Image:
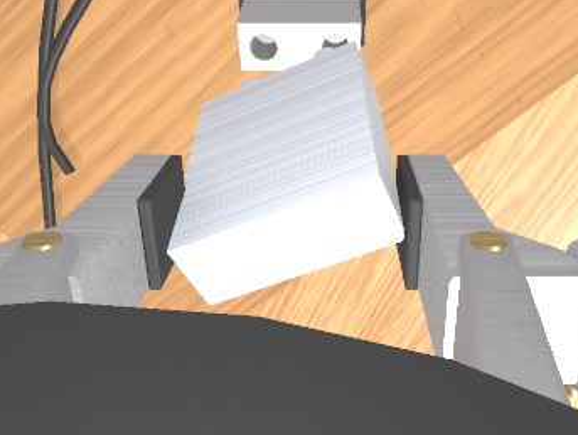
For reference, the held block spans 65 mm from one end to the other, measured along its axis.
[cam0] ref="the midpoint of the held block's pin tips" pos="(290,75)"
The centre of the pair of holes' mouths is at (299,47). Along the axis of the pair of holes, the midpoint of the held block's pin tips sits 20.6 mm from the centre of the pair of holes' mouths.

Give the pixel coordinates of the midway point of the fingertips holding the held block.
(290,194)

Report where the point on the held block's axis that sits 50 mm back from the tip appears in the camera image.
(288,193)

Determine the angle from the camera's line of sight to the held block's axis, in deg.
26°

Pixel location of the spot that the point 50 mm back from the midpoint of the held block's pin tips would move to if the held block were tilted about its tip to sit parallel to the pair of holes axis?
(276,191)

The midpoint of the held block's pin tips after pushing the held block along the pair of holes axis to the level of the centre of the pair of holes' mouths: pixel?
(294,42)

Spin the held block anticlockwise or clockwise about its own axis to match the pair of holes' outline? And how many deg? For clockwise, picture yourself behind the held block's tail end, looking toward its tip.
Clockwise, 23°

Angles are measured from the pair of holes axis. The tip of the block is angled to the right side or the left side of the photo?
It is angled to the left side.

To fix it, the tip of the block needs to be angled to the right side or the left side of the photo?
It needs to be angled to the right side.

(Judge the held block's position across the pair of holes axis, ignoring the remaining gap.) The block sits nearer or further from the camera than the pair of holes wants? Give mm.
Nearer, 1 mm.

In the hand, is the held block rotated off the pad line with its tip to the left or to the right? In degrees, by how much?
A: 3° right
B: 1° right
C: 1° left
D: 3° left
D

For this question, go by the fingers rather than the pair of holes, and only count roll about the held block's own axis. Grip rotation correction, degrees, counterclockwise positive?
-23°

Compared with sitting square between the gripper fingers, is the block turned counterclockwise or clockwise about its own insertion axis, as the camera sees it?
Counterclockwise

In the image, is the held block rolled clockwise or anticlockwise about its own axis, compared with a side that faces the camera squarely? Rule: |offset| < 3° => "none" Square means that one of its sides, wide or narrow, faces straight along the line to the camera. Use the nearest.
Anticlockwise
